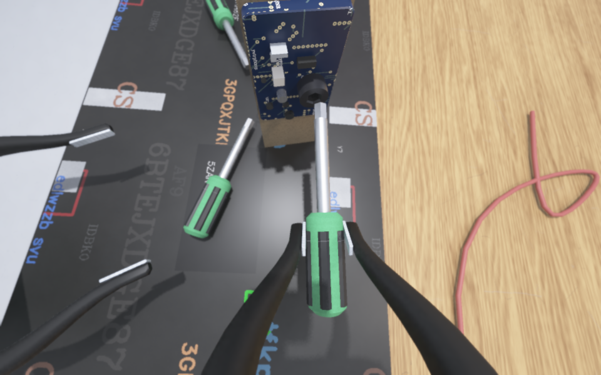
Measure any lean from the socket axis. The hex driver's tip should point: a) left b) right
a
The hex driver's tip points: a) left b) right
b
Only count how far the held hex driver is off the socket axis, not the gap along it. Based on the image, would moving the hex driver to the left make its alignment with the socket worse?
No
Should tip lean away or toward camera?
away
